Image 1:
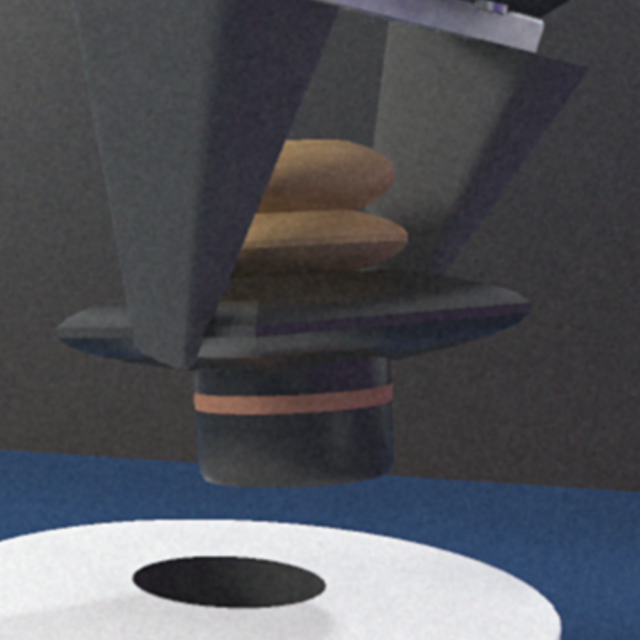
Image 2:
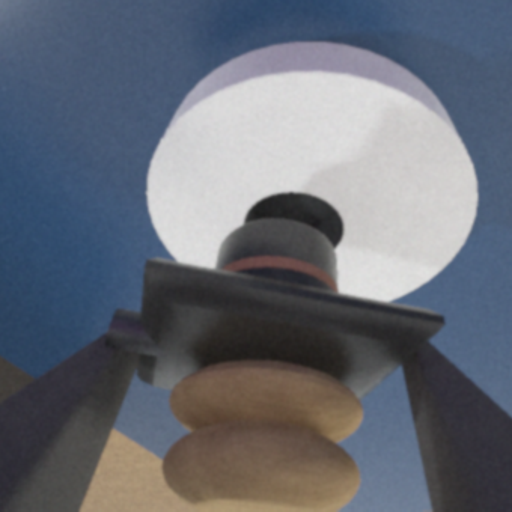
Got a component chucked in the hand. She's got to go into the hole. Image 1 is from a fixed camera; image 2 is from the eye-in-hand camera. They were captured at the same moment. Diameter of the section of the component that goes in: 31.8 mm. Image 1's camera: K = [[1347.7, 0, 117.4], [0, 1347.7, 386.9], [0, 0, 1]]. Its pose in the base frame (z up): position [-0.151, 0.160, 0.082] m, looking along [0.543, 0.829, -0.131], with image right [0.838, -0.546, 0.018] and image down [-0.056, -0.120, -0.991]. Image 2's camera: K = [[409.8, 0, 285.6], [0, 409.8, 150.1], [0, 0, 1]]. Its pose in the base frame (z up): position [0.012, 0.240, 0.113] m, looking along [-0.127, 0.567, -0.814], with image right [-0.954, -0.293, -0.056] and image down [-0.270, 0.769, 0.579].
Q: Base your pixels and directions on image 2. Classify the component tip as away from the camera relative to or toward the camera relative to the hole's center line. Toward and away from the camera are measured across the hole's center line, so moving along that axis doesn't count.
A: Toward
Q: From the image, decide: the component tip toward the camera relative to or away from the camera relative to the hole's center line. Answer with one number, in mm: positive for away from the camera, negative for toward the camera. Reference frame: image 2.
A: -10
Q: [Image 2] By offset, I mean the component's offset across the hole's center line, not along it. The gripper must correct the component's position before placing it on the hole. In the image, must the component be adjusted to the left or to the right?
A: To the right
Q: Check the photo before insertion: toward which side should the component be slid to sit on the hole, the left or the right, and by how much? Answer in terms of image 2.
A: The right, 4 mm
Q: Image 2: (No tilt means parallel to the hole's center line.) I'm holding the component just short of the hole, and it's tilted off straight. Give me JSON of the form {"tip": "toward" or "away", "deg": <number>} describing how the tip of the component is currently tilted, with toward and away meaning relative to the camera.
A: {"tip": "toward", "deg": 5}
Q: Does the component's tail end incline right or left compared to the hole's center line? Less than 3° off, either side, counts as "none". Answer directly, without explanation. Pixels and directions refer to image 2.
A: none
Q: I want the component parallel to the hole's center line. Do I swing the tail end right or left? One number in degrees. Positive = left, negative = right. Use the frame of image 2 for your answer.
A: 1
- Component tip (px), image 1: [296, 473]
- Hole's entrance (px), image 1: [228, 580]
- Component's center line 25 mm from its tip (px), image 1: [289, 320]
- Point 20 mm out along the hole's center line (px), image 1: [232, 463]
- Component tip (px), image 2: [277, 254]
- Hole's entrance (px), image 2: [293, 229]
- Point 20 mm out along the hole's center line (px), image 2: [290, 281]
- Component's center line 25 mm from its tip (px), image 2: [270, 349]
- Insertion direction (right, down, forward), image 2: [0.06, -0.58, 0.81]
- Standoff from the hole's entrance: 19 mm
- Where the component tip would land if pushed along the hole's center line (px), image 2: [282, 205]
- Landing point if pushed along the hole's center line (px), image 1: [292, 587]
